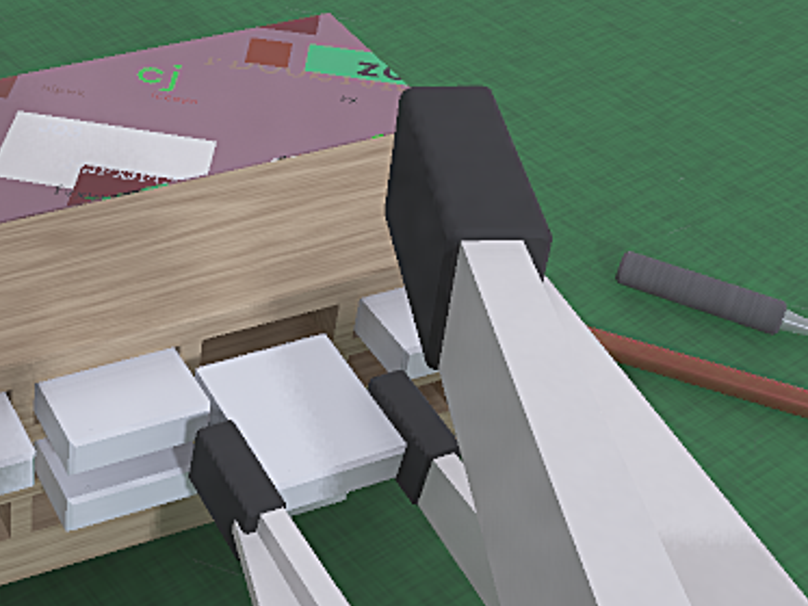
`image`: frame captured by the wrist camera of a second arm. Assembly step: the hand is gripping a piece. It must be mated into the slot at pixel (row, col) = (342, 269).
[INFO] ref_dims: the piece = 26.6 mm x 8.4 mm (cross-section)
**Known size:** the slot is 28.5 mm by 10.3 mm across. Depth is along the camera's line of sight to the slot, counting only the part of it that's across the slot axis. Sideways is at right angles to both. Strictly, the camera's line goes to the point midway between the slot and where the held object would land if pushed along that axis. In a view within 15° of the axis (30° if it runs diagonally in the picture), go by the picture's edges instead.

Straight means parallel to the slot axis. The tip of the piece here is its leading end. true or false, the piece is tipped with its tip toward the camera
true
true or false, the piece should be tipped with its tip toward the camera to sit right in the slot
false
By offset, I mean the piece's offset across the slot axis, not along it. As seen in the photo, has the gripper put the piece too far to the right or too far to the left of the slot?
It has put it too far to the left.
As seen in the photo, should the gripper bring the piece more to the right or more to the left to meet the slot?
It should bring it more to the right.
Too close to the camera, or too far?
Too close.
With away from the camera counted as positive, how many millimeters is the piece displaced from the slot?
-2.9 mm
